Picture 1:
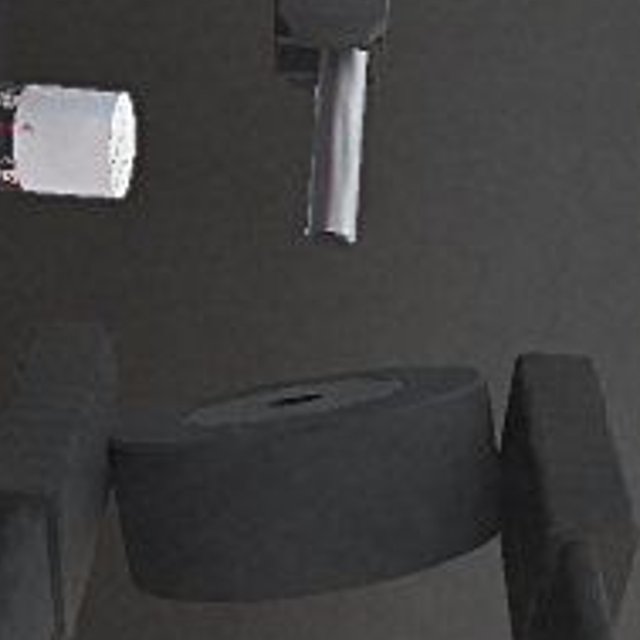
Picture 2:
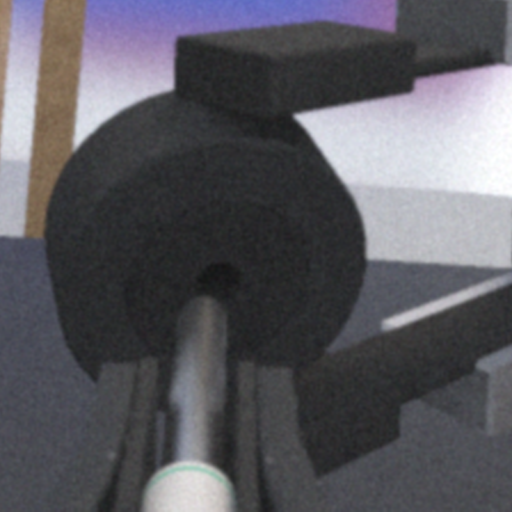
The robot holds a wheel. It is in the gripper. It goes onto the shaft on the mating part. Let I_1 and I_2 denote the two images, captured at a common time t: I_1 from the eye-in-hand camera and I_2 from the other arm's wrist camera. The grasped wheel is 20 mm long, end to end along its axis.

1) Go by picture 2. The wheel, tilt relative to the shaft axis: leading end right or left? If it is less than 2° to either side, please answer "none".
Right
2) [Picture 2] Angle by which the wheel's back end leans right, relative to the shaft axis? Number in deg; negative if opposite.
-16
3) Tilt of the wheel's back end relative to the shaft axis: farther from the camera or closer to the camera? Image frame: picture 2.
Closer
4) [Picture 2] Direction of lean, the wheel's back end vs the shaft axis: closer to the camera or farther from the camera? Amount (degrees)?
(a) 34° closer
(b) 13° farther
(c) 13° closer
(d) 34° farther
c
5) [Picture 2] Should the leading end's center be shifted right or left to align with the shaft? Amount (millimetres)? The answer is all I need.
2 mm left
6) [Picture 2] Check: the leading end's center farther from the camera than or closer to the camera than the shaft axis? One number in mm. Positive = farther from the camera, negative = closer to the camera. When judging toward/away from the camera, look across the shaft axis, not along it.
3
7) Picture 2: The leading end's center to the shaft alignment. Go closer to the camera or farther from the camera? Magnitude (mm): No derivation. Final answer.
3 mm closer
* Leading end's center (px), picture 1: (294, 400)
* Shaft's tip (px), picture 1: (330, 242)
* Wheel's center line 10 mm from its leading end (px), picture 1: (305, 472)
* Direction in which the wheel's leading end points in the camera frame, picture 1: [-0.16, -0.97, -0.15]
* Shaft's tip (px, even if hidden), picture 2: (202, 317)
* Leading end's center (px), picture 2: (218, 283)
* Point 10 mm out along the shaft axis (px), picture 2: (204, 291)
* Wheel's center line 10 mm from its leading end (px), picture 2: (204, 249)
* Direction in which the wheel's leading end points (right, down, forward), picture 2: [0.26, 0.32, -0.91]
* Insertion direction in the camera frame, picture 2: [0.01, 0.09, -1.00]
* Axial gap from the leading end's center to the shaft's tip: 23 mm
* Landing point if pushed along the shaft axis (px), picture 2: (216, 341)
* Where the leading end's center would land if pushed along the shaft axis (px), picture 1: (305, 236)
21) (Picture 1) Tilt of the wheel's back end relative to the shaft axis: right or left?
Right
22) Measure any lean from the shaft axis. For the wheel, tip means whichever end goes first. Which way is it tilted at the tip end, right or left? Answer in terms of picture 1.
left
